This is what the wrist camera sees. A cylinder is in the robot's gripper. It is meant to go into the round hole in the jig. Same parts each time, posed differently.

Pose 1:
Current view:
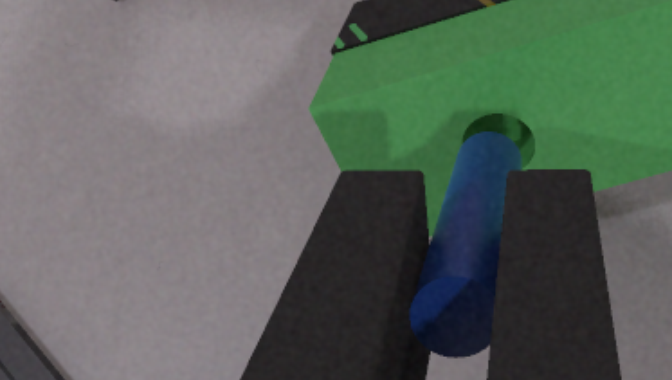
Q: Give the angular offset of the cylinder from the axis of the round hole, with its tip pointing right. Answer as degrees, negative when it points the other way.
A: 2
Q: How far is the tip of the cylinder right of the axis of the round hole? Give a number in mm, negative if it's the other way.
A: -0.9
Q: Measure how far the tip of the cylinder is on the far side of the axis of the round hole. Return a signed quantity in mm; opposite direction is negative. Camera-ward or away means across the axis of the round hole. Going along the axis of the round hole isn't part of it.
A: -1.1
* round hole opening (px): [498, 145]

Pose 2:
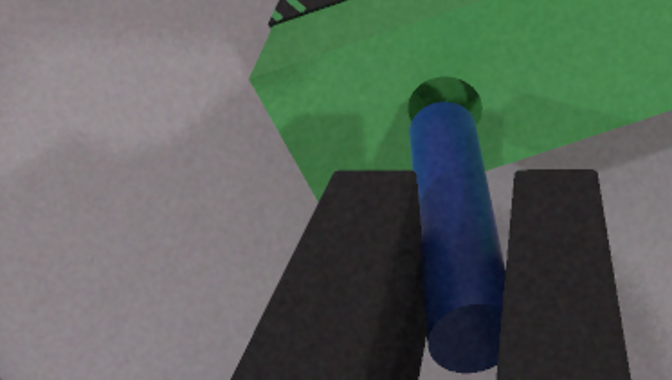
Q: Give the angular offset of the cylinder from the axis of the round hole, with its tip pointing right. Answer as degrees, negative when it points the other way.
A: -6
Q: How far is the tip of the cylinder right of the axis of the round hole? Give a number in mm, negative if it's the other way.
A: -0.1
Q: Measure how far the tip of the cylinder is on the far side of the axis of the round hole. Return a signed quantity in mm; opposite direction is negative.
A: -1.3
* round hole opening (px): [445, 108]

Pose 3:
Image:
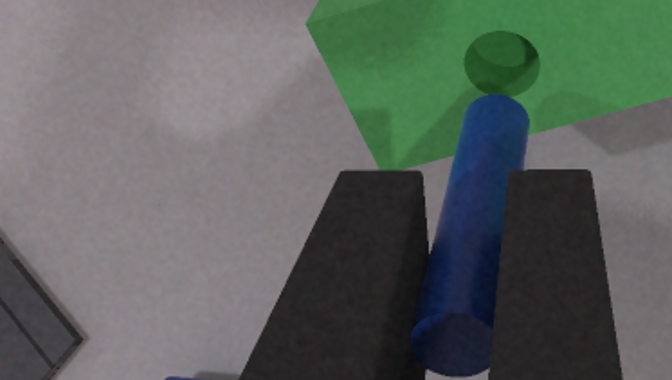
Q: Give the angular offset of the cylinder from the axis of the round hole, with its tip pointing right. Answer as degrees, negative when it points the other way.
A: 1
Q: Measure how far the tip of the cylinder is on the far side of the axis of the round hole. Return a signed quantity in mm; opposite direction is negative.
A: 4.6
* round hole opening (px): [502, 64]

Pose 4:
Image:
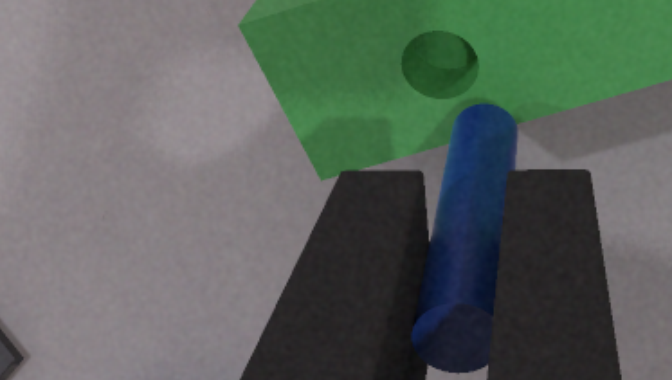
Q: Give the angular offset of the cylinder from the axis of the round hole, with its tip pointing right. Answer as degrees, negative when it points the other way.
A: 0
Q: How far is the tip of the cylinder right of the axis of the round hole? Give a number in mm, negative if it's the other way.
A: 6.9
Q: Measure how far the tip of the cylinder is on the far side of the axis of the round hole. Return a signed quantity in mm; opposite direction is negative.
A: 5.6
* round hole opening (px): [440, 65]

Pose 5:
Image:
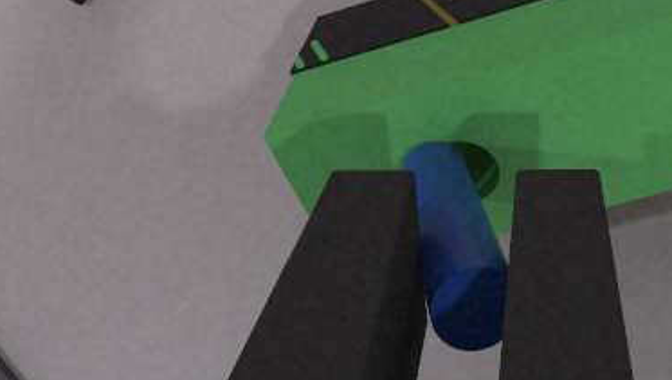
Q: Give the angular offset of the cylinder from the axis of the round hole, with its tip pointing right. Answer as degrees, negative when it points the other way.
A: -10
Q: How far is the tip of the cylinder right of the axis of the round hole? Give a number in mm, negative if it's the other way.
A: -3.4
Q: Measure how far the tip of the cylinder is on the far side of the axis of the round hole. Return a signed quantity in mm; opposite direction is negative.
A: -0.6
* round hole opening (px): [461, 173]

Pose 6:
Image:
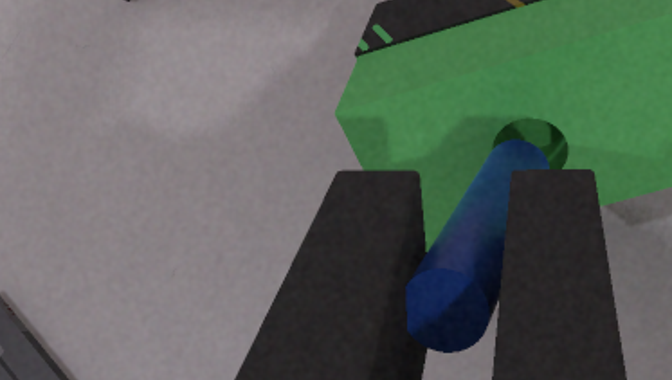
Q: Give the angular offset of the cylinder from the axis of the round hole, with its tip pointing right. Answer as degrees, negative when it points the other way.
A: 9
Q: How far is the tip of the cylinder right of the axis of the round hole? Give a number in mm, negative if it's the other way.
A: -1.4
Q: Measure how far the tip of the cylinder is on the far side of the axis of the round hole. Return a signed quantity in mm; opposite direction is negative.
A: 1.4
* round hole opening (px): [530, 150]

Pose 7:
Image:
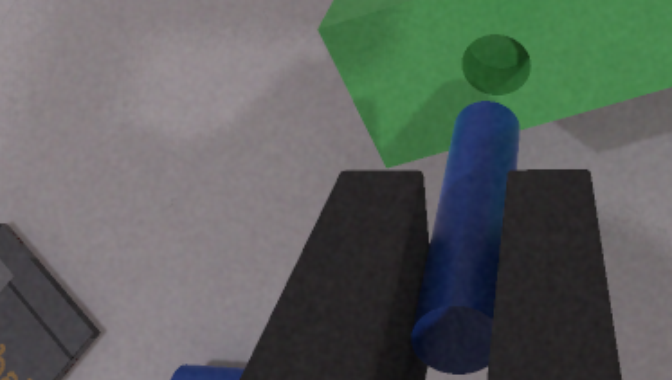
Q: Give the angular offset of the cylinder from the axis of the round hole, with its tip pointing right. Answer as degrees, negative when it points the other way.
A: 0
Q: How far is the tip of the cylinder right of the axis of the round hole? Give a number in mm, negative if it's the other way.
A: 0.0
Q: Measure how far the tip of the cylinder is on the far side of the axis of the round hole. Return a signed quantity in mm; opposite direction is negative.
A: 0.0
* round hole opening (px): [496, 65]

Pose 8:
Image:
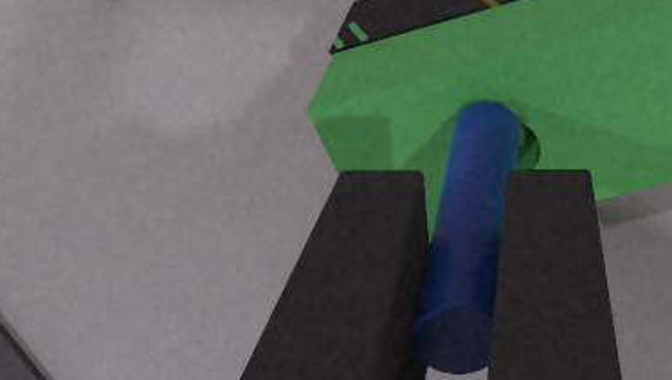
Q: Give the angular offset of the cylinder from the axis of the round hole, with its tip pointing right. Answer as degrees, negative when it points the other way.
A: 0
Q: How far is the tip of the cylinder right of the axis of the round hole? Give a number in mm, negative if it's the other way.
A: -2.2
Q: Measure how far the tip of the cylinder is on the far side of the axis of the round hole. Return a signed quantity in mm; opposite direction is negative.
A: -3.9
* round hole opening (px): [502, 150]
